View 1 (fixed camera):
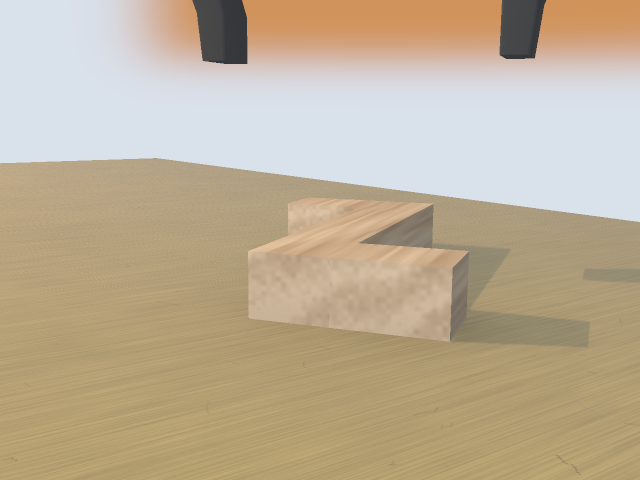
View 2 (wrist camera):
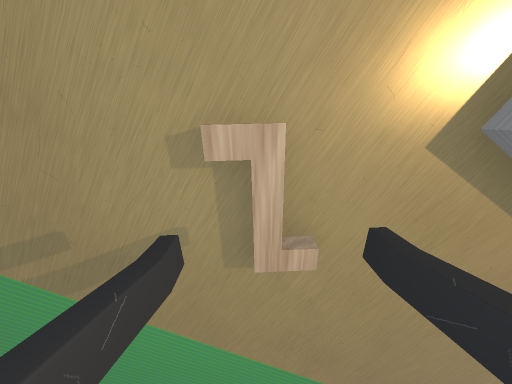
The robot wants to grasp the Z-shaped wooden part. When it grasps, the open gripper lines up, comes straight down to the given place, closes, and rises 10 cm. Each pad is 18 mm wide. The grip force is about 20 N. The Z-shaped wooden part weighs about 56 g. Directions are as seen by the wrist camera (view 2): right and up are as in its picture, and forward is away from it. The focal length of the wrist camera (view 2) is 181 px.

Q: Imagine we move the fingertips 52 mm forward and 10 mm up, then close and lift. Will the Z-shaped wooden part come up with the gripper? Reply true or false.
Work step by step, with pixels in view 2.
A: Open fingertips: [209, 216] and [326, 211]
Their height above the table: 23 mm
Way in: clear.
Between the pads: nothing. They close 3 mm short of it.
Answer: false
